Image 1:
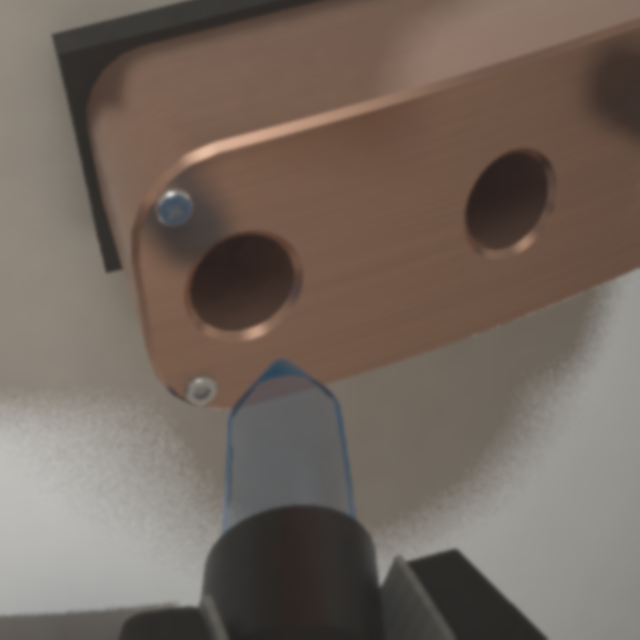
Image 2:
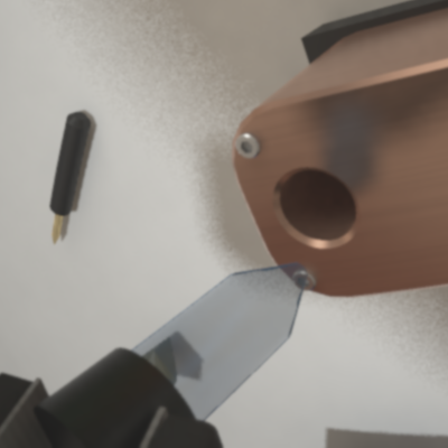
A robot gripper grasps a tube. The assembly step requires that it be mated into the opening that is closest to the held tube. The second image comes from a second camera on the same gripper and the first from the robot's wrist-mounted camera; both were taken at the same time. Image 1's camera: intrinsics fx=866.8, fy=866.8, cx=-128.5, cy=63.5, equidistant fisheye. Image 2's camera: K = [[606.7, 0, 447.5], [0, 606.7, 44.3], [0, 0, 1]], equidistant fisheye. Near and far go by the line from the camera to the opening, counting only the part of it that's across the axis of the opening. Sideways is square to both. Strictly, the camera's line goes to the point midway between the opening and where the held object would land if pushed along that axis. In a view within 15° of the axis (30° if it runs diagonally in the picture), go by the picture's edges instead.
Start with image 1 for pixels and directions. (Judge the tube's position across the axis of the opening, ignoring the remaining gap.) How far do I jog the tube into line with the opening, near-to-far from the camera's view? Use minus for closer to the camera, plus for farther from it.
-3.4 mm
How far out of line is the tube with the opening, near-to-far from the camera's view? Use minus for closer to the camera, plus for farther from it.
+3.4 mm
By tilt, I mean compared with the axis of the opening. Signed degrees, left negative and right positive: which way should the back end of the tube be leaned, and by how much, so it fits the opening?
+11°
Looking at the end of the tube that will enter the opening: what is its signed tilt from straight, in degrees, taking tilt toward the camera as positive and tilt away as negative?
-9°
